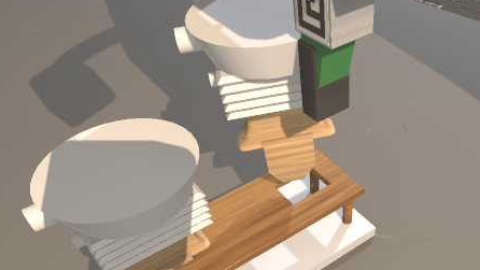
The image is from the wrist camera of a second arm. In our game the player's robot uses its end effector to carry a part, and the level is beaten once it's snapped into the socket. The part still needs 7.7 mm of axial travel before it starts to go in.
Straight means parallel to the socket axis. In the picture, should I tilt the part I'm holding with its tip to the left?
Yes

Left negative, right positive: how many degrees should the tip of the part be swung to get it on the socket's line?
-3.5°

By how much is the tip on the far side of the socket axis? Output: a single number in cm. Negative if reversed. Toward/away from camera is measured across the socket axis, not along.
-0.2

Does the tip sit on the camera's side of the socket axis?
Yes

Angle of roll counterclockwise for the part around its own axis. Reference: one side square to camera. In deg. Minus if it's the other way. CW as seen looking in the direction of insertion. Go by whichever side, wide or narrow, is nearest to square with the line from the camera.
3.3

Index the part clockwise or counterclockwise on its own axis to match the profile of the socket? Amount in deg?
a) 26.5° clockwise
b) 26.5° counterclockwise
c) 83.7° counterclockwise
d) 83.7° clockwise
b

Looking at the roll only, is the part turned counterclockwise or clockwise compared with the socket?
Clockwise

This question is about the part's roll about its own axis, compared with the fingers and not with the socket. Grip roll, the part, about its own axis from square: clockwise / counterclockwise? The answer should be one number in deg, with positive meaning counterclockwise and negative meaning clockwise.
-26.6

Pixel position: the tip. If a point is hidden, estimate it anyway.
(292, 175)

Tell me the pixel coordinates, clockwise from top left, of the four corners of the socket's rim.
(273, 185), (310, 166), (330, 183), (293, 204)

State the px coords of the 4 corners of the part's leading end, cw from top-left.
(281, 172), (301, 169), (304, 178), (283, 182)

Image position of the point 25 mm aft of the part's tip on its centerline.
(285, 131)

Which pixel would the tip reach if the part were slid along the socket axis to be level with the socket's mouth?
(293, 187)
